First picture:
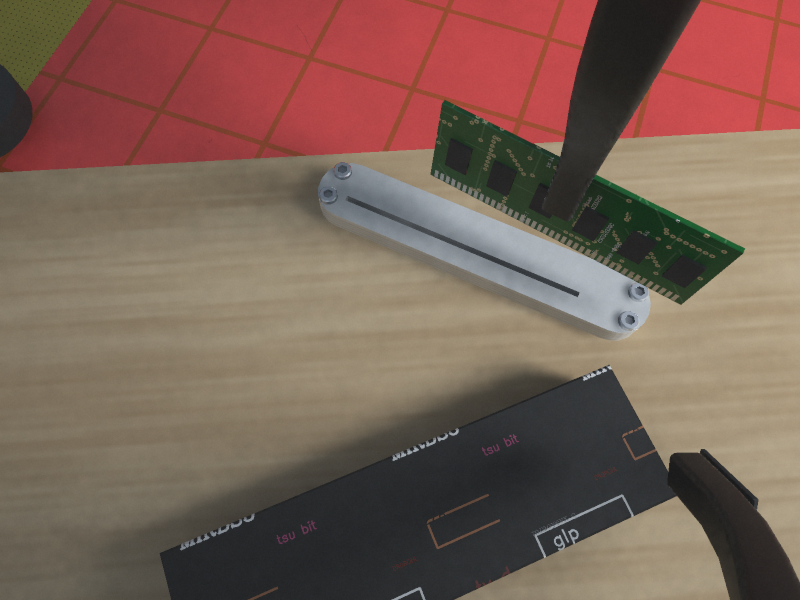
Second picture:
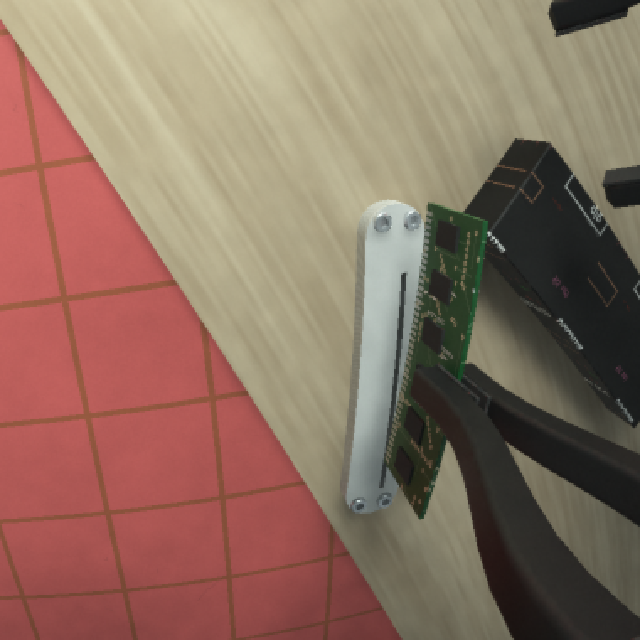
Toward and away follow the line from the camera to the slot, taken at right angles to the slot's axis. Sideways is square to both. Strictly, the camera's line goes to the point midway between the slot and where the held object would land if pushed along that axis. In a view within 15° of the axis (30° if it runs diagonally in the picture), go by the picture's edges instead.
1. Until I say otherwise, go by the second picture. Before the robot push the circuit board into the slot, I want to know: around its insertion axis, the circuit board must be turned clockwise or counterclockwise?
Counterclockwise
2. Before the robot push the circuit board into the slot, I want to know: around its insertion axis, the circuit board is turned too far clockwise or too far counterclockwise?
Too far clockwise
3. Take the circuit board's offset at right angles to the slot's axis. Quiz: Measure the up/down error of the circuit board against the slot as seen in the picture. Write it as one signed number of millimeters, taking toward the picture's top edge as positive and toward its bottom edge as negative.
+15 mm
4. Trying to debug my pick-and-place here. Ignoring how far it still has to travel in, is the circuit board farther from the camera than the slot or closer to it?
Closer
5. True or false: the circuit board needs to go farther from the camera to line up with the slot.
True
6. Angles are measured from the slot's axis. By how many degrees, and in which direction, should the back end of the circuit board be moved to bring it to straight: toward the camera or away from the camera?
2°, away from the camera
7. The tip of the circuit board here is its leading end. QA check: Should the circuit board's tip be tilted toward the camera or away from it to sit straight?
The tip should be tilted 2° toward the camera.
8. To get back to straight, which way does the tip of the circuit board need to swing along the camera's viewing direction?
Toward the camera
